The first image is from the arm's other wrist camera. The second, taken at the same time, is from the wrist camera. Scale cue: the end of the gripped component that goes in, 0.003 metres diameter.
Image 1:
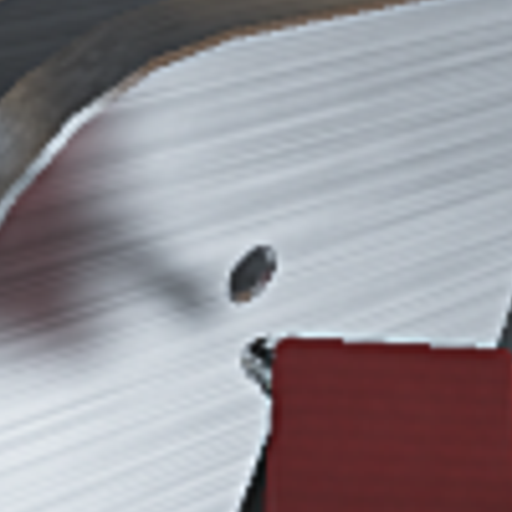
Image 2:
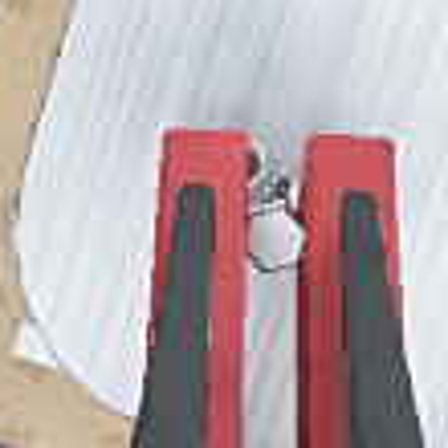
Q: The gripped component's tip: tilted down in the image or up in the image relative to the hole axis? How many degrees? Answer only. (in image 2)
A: up, 9 degrees
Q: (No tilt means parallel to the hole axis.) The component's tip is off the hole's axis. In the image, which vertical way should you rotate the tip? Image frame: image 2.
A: Down
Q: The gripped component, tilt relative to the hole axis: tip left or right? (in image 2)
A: right
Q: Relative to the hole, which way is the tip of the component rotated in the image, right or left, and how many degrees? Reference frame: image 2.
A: Right, 3 degrees
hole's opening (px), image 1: (252, 274)
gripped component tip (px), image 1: (257, 353)
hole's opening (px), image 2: (240, 164)
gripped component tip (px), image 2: (284, 190)
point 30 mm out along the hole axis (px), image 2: (231, 181)
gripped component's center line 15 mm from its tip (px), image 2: (276, 232)
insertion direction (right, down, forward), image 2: [0.01, -0.09, 1.00]
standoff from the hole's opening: 2.7 mm
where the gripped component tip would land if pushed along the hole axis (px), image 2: (284, 188)
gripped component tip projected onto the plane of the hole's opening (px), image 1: (230, 332)
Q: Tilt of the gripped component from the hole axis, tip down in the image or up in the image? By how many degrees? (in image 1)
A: Can't tell exactly from this view: probably between 20 degrees up and 11 degrees down. I'd look again from closer, or from another side.
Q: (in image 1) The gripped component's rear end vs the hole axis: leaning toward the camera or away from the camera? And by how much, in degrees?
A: Unclear from this view: somewhere between 20 degrees toward and 11 degrees away. A closer look or another angle would help.
